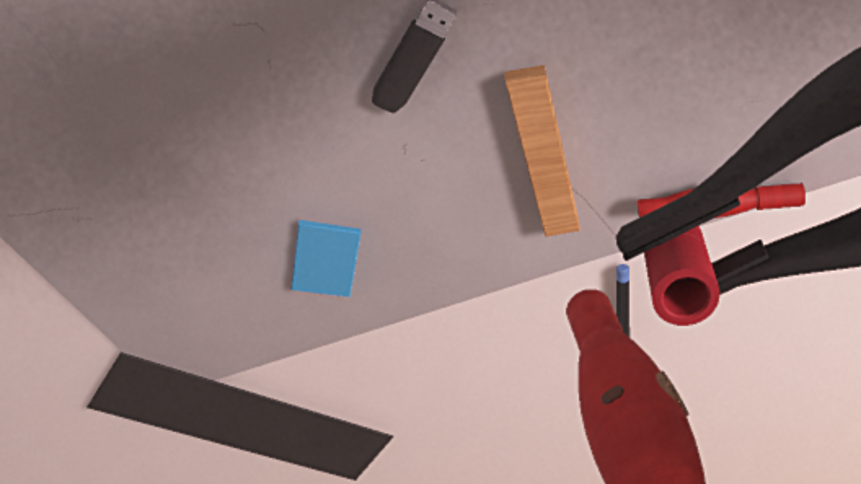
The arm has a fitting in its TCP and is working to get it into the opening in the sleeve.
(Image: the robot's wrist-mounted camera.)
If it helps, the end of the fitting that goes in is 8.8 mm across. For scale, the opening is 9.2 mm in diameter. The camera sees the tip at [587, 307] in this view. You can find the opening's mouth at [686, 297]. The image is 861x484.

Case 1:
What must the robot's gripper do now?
Tilt the fitting's tail end 11° to the left, pivoting on its tip. Shift the fitting 19.5 mm to the right and 3.0 mm further from the camera. Then guide it straight in.
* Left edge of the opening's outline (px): [663, 301]
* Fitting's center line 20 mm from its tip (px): [612, 368]
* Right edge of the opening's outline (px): [708, 294]
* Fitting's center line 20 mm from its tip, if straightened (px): [591, 371]
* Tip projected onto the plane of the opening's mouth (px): [587, 300]
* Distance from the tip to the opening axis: 19.7 mm
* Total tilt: 11°
